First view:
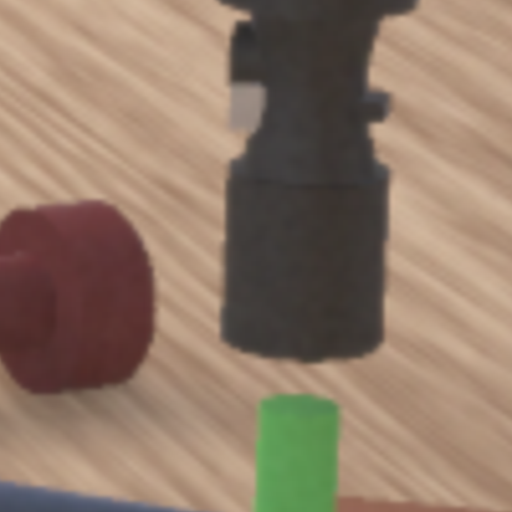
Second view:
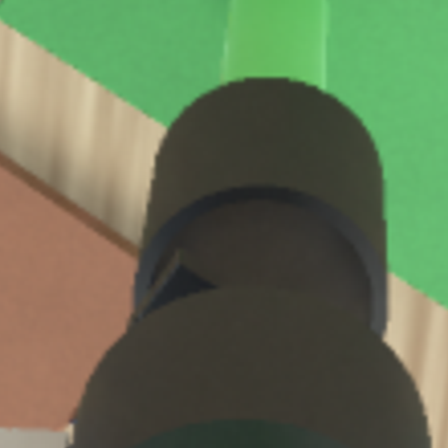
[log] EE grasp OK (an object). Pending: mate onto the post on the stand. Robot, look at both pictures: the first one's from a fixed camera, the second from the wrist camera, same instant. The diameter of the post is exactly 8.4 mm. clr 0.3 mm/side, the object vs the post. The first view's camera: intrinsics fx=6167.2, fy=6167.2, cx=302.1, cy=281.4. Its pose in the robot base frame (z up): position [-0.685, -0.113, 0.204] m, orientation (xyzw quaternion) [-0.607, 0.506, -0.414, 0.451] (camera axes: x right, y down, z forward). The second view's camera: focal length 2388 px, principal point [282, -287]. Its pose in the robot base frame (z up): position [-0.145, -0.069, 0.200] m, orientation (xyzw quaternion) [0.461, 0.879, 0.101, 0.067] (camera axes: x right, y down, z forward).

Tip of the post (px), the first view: [299, 405]
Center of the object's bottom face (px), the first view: [301, 341]
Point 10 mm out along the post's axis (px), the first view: [304, 310]
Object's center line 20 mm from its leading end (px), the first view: [309, 151]
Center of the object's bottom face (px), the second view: [268, 182]
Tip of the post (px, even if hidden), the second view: [268, 143]
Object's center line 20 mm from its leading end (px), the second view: [259, 317]
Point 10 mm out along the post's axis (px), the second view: [264, 202]
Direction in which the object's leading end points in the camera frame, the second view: [0.02, -0.24, 0.97]
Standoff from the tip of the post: 6.8 mm
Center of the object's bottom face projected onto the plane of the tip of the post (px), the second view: [270, 143]
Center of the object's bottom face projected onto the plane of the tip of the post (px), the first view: [298, 405]
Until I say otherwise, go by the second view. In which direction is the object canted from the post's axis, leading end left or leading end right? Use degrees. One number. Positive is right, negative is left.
0
